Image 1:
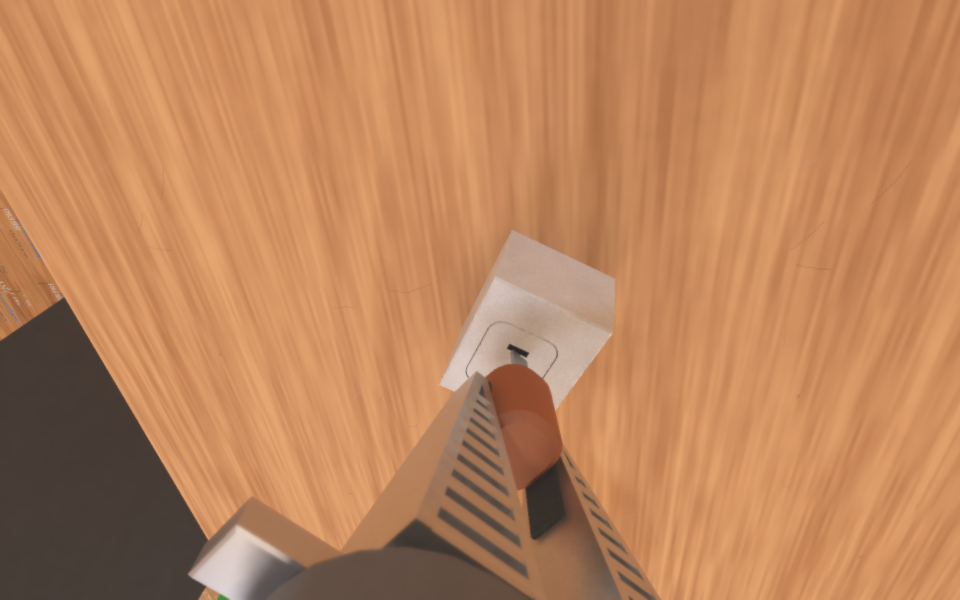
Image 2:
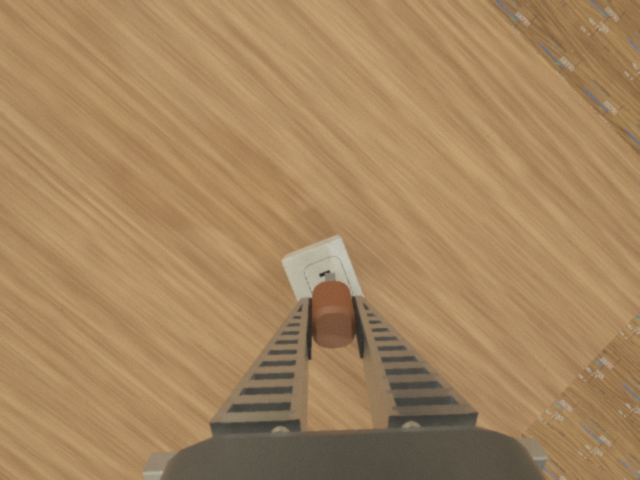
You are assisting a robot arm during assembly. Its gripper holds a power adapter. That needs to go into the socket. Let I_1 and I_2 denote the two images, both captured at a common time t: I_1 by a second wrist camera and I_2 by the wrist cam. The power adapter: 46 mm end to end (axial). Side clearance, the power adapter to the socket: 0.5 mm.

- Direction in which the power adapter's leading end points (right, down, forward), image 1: [-0.02, -0.37, 0.93]
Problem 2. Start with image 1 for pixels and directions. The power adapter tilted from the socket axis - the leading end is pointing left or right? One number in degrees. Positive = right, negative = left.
-10
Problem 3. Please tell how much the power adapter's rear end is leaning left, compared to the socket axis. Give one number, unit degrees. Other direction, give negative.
-10
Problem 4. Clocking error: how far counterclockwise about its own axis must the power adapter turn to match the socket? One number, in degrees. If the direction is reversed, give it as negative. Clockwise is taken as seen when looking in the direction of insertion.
19
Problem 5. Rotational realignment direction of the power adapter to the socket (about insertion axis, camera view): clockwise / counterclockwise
counterclockwise
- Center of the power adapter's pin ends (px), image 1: (505,368)
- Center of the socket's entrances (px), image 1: (510,363)
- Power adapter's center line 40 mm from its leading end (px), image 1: (512,443)
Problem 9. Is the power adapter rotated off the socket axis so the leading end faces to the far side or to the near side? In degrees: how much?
Far side, 14°
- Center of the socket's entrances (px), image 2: (328,282)
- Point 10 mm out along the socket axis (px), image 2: (329,286)
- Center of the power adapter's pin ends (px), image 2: (330,282)
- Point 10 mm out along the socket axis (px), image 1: (505,383)
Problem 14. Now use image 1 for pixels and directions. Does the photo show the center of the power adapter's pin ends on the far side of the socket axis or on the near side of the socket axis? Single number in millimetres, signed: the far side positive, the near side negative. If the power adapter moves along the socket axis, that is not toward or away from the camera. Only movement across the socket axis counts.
0.2
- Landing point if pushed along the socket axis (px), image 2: (329,281)
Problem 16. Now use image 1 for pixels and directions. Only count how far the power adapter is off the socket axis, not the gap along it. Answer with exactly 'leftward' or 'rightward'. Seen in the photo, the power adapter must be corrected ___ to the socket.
rightward
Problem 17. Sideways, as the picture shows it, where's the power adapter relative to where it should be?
Too far left
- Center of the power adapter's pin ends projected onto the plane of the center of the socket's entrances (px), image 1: (506,362)
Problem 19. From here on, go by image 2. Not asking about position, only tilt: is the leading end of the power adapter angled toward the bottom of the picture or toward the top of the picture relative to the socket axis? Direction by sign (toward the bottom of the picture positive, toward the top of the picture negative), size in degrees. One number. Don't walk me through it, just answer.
-17
